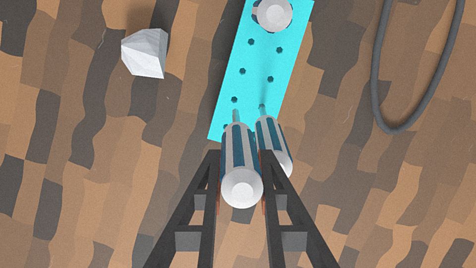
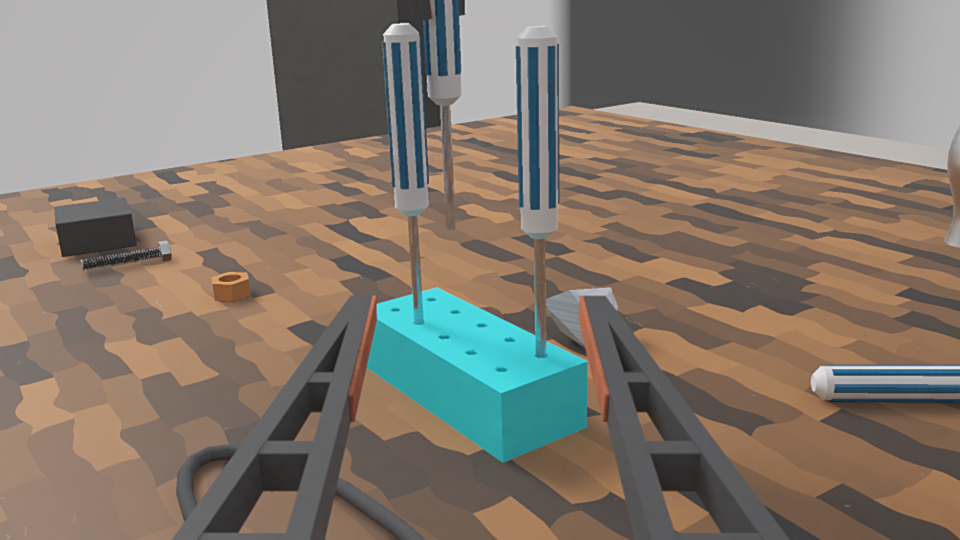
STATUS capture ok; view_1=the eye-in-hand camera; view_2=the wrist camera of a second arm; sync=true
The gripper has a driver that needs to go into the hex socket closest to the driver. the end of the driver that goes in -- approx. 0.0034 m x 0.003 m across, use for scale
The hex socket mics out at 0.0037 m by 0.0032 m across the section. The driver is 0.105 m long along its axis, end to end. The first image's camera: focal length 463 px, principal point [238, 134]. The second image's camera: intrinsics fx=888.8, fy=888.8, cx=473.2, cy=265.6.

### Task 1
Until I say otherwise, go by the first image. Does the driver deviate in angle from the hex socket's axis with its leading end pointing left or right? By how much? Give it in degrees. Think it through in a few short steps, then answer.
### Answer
Leading end at [235, 111]
50 mm back along its center line: [237, 138]
If it were straight, that would be at [234, 140]
The difference has a component of 3.0 px right
At about 2.68 px/mm, that's 3.0 / 2.68 = 1.1 mm
Its back end leans asin(1.1 / 50) = 1° that way, so its leading end points left
Final answer: 1° left
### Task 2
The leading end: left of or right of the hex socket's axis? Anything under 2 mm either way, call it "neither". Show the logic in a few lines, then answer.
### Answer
Leading end at [235, 111], hex socket at [234, 99]
Gap along the axis ≈ 31.2 mm
Pushed straight in, it lands at [235, 99]
Its miss has a component of 1.4 px right
Scale that way ≈ 1.84 px/mm
Offset = 1.4 / 1.84 = 0.8 mm
Final answer: neither
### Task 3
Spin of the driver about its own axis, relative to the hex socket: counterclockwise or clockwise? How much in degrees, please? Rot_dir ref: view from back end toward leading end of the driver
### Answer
Can't tell exactly from this view: somewhere between 3° clockwise and 31° counterclockwise. I'd look again from closer, or from another side.
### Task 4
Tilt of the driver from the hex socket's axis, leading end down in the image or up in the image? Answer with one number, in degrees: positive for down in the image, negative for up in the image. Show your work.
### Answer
Leading end at [235, 111]
50 mm back along its center line: [237, 138]
If it were straight, that would be at [234, 140]
The difference has a component of 2.6 px up in the image
At about 2.58 px/mm, that's 2.6 / 2.58 = 1.0 mm
Its back end leans asin(1.0 / 50) = 1° that way, so its leading end points down in the image
Final answer: 1
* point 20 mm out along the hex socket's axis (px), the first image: [233, 107]
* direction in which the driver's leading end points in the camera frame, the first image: [-0.02, -0.24, 0.97]
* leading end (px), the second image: [451, 229]
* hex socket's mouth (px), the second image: [455, 311]
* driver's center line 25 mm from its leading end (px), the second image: [447, 159]
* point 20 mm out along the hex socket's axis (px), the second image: [453, 259]
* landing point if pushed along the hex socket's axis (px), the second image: [454, 312]
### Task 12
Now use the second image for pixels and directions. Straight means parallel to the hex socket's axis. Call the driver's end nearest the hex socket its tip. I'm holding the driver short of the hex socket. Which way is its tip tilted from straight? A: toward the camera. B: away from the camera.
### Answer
B
